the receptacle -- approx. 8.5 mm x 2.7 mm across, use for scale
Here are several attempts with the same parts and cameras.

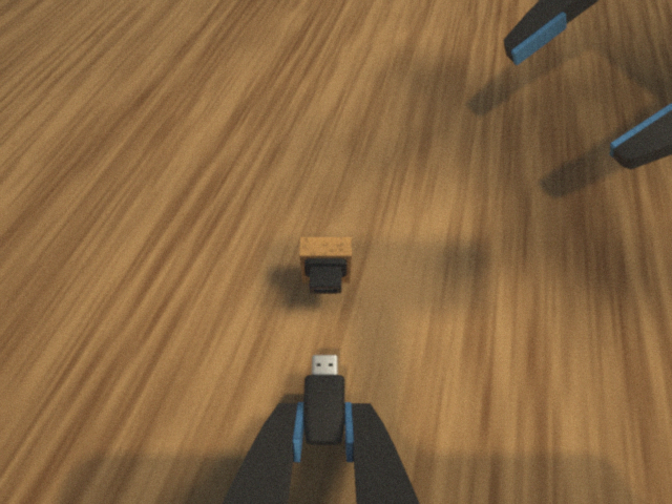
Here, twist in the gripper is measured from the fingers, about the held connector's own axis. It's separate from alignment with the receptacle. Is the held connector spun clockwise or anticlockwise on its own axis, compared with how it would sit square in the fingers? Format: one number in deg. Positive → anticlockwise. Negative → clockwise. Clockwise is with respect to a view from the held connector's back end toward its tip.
0
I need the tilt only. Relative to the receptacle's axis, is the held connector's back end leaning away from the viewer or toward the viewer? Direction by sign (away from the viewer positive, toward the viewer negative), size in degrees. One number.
0
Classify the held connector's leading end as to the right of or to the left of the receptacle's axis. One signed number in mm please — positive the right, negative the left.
0.0
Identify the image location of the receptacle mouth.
(325, 290)

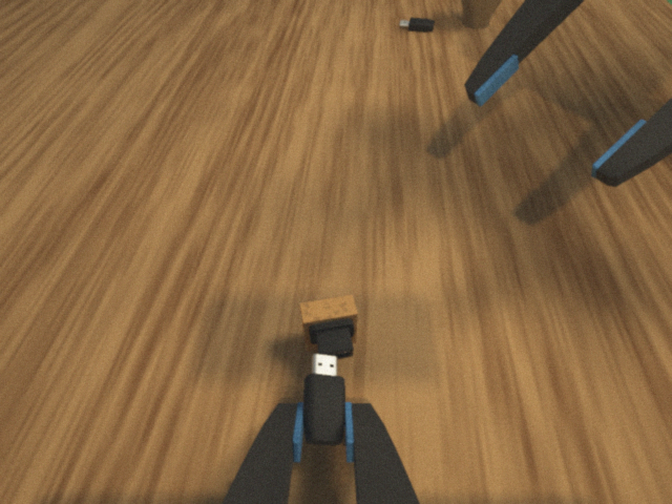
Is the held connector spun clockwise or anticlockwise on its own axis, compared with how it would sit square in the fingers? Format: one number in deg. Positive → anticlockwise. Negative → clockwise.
-19
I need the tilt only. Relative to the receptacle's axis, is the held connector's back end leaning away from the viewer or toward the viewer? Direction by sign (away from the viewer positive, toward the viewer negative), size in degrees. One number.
7
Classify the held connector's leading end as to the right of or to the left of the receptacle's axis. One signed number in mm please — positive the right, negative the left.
-3.8
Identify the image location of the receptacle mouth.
(337, 355)

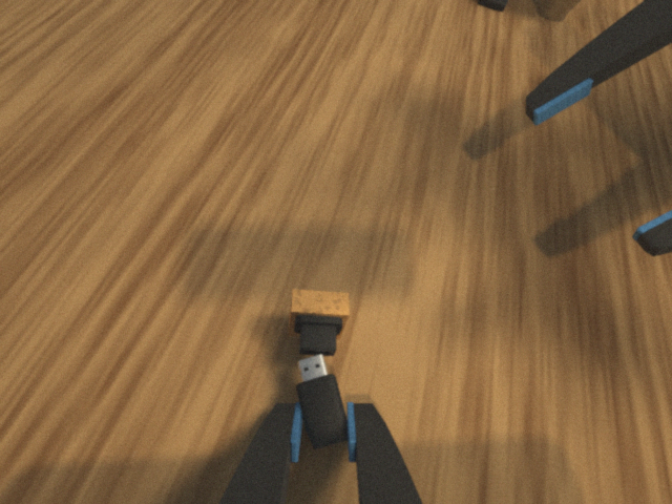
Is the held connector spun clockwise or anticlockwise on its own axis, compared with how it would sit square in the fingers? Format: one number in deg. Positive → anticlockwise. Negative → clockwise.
8
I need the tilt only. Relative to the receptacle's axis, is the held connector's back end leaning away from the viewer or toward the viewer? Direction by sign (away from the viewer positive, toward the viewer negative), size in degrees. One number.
7
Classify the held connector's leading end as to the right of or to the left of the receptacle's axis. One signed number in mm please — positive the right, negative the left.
-2.3
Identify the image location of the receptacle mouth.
(317, 352)

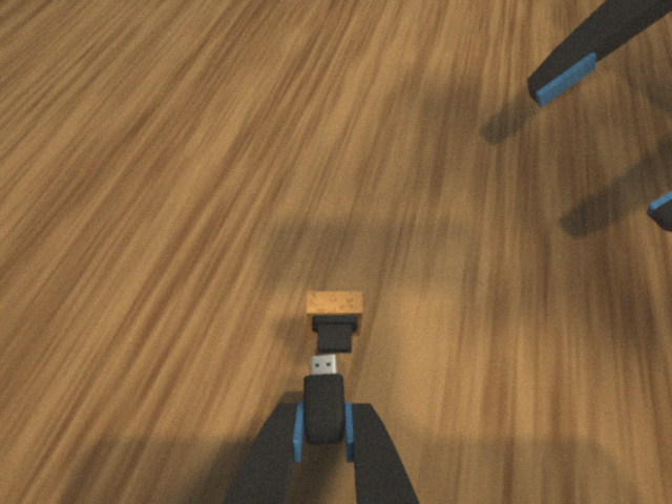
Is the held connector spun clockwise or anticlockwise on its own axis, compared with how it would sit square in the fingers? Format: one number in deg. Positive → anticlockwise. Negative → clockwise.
5
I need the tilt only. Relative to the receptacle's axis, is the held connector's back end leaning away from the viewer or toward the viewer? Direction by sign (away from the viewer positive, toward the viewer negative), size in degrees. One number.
-2
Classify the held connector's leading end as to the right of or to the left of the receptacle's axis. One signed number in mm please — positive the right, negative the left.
-3.6
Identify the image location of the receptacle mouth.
(334, 350)

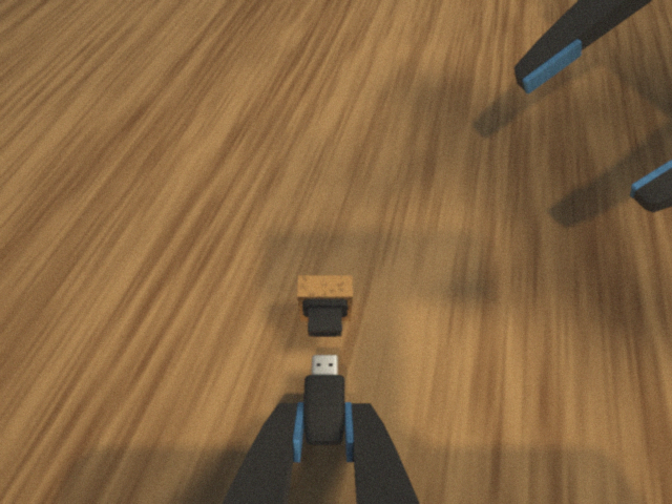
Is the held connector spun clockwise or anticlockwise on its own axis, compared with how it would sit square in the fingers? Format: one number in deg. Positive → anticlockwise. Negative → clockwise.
0
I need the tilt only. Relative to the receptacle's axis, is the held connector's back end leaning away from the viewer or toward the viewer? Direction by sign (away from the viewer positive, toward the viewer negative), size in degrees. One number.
0
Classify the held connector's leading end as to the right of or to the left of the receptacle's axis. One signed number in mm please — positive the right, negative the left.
0.0
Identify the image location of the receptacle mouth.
(324, 333)

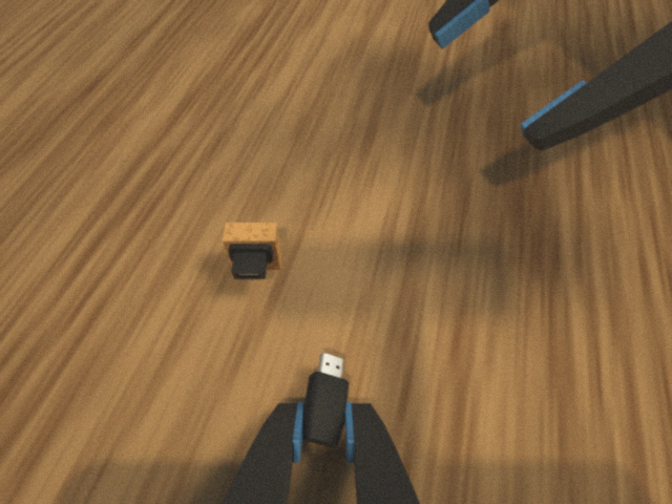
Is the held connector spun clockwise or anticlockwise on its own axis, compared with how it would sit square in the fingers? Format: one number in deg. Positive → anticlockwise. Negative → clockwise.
-27
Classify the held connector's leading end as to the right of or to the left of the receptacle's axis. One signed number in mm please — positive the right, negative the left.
29.0
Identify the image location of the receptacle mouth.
(248, 275)

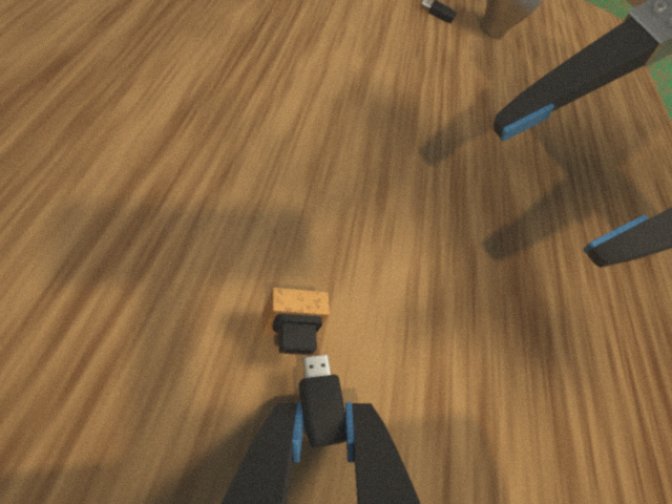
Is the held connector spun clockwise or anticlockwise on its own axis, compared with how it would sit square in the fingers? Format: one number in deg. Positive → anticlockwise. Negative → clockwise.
-10
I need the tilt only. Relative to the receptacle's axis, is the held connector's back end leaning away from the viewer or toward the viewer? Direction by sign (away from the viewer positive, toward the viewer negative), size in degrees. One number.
2
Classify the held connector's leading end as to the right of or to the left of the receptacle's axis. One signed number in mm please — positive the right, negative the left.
5.2
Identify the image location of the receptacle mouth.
(298, 351)

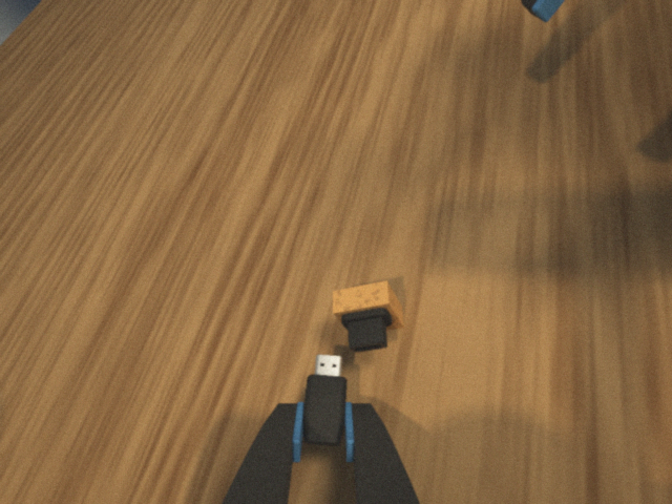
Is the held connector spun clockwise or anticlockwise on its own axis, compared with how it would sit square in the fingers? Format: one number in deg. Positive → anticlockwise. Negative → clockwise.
0
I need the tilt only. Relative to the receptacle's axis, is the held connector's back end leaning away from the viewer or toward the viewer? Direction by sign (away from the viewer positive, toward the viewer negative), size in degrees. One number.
1
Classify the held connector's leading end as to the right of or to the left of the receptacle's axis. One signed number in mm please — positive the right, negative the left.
-12.1
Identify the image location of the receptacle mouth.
(368, 347)
